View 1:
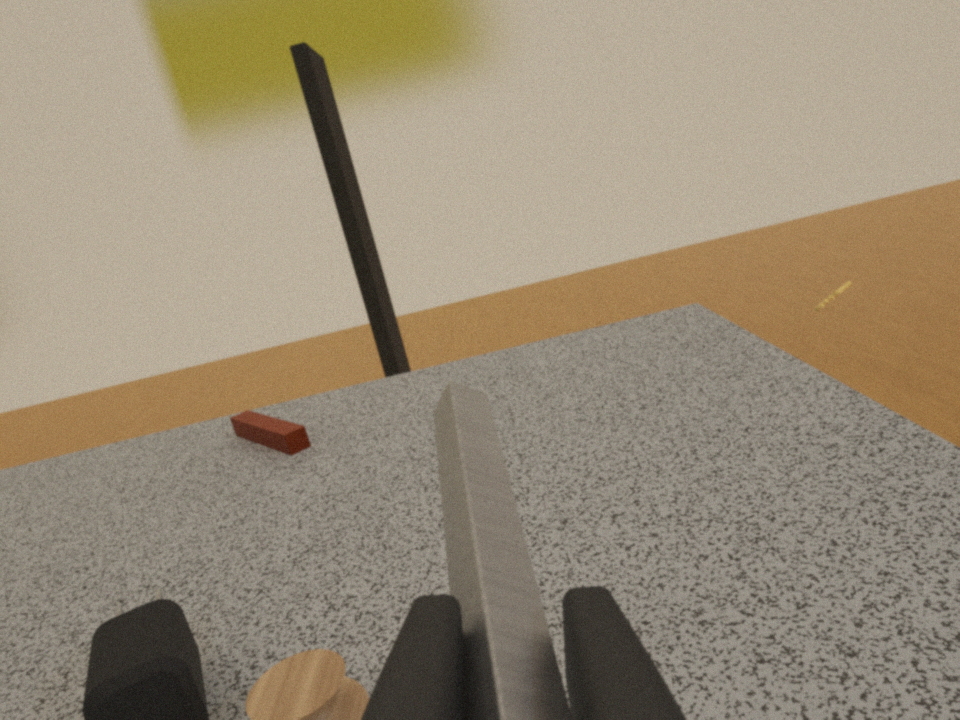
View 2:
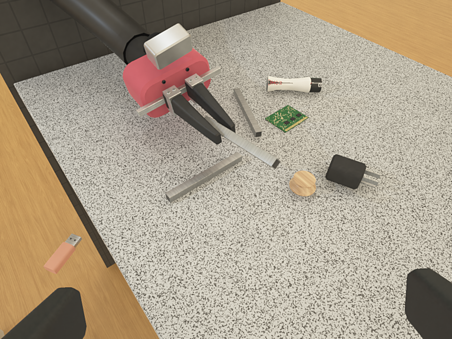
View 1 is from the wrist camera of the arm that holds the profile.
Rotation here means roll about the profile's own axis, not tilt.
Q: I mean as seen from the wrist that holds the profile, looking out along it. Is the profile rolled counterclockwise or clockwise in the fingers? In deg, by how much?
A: clockwise, 29 degrees
